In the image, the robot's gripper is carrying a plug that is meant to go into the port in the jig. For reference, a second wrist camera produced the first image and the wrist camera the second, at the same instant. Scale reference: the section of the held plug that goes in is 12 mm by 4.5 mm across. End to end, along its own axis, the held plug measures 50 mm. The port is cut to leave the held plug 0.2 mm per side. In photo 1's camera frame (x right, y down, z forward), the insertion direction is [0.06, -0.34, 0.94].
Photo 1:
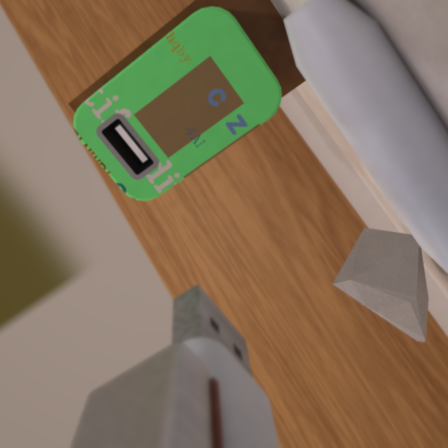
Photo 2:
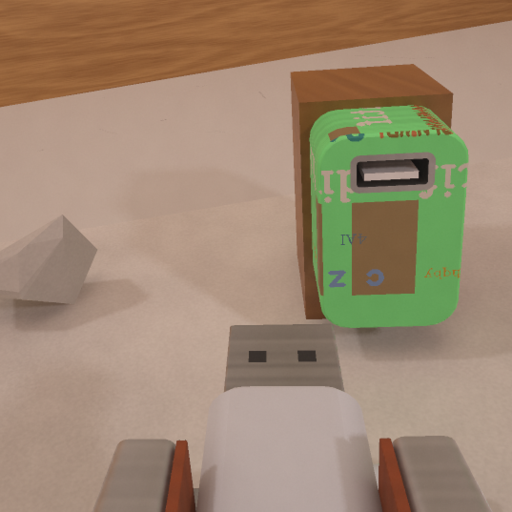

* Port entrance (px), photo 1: (127, 147)
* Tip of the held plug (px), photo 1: (209, 319)
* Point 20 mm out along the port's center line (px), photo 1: (113, 178)
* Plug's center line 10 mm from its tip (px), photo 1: (214, 370)
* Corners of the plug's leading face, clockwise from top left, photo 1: (172, 298), (197, 282), (246, 339), (221, 354)
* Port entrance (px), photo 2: (392, 173)
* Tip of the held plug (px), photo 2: (281, 339)
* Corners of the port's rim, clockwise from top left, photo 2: (356, 161), (429, 158), (427, 184), (356, 187)
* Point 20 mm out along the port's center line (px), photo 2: (423, 224)
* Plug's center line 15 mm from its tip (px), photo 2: (285, 443)
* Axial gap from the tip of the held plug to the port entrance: 39.2 mm
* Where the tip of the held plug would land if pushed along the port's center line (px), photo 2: (272, 200)
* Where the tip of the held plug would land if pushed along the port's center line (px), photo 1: (202, 210)

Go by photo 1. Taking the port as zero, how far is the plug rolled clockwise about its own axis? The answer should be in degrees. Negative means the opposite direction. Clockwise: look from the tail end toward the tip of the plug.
0.0

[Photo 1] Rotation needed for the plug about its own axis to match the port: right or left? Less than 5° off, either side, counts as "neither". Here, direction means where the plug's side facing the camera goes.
neither

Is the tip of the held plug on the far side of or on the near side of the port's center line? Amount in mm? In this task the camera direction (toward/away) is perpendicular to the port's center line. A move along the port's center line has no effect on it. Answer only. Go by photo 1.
12.2 mm to the far side

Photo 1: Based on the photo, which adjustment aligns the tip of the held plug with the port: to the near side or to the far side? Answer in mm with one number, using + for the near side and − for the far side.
12.2

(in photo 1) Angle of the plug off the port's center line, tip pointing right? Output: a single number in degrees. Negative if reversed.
-0.8

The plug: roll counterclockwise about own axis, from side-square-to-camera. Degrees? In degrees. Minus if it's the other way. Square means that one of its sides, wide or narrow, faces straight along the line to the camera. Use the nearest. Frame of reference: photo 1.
31.6

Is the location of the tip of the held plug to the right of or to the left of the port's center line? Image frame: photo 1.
Right

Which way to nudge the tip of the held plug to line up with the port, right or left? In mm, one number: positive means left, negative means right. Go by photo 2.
-21.8

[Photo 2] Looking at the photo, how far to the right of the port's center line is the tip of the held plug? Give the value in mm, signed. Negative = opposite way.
-21.8
